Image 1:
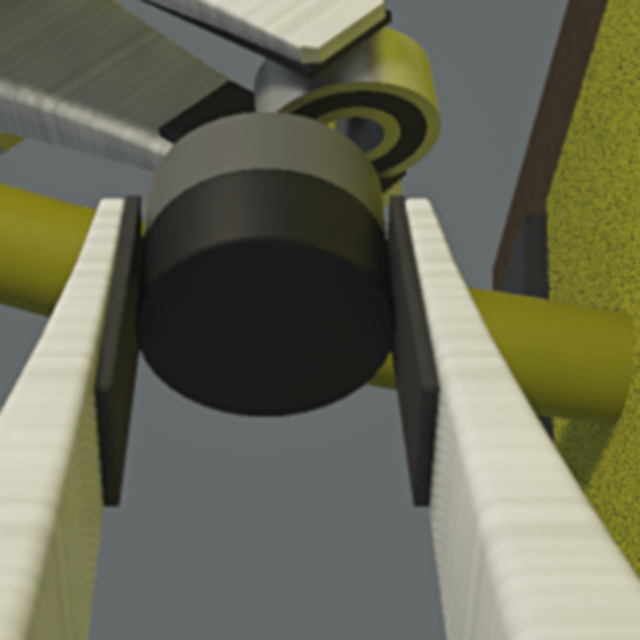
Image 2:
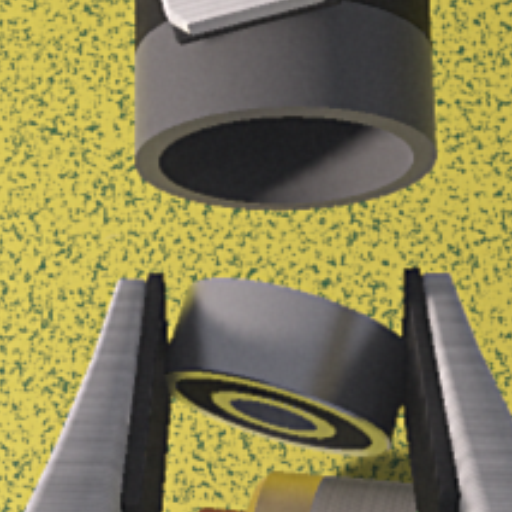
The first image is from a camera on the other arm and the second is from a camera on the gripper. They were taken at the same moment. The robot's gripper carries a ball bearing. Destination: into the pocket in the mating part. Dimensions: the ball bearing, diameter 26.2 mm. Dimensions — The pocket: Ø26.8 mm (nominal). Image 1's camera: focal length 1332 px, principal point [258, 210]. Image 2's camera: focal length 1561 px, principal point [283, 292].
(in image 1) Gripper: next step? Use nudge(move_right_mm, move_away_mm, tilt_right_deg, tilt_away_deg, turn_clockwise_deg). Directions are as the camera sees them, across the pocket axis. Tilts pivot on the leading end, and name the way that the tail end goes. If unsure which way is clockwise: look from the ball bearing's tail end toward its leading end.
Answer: nudge(-12.3, -0.2, 4, 17, 0)
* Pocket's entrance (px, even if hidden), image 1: [264, 206]
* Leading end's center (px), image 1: [350, 137]
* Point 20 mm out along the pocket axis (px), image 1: [264, 117]
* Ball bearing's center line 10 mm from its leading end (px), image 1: [342, 82]
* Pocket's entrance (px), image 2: [285, 163]
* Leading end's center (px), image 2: [299, 326]
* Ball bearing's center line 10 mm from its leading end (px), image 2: [274, 411]
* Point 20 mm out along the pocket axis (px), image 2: [290, 349]
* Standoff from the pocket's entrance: 14.6 mm
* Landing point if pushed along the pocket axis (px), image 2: [296, 200]
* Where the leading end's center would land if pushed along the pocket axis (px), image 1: [355, 203]
